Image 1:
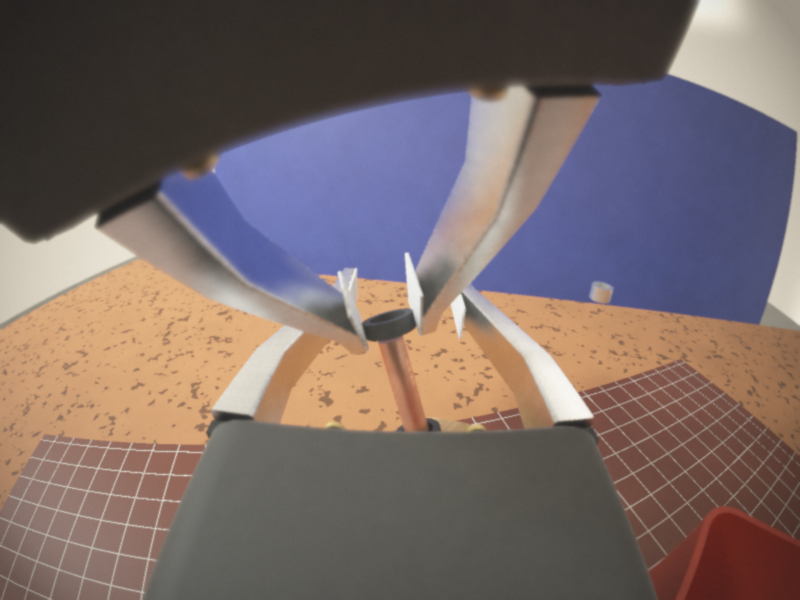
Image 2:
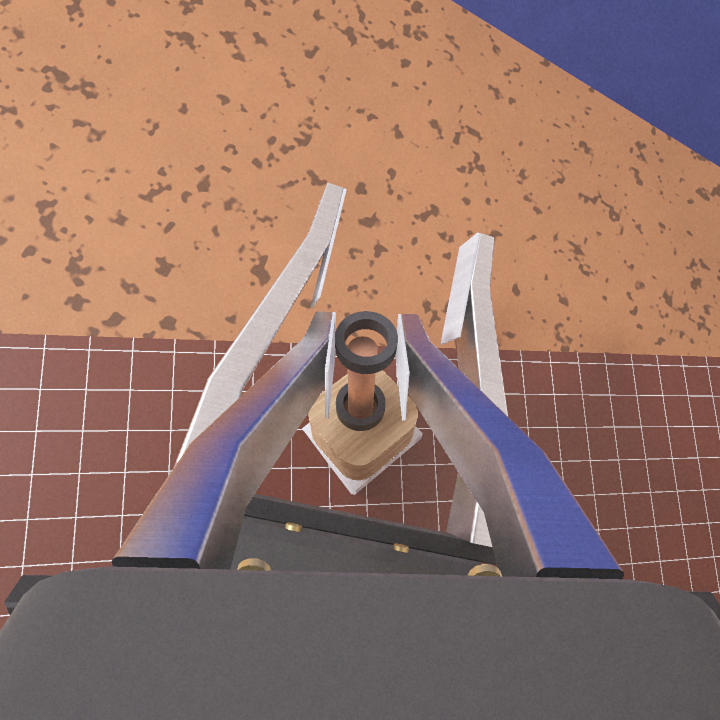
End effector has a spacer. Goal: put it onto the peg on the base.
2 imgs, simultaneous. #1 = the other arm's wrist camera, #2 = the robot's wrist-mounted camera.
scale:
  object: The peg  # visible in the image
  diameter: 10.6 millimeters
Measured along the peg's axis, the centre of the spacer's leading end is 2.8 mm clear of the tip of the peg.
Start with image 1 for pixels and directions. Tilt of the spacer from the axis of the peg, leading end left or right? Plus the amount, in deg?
0°

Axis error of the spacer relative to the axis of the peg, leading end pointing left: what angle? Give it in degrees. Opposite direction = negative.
0

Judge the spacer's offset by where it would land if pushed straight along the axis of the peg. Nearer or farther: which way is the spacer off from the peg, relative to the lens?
Nearer

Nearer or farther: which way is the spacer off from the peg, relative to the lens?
Nearer
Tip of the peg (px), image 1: [390, 338]
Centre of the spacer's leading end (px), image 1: [391, 332]
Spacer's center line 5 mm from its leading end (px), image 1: [388, 320]
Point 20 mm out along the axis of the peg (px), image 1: [377, 291]
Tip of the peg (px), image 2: [362, 349]
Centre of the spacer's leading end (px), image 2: [365, 347]
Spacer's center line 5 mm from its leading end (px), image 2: [366, 339]
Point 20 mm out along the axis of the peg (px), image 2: [363, 317]
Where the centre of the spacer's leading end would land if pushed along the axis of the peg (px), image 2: [365, 351]
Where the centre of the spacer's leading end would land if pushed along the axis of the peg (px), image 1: [393, 338]

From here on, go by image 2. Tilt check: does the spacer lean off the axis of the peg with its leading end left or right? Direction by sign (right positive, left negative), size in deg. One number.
0
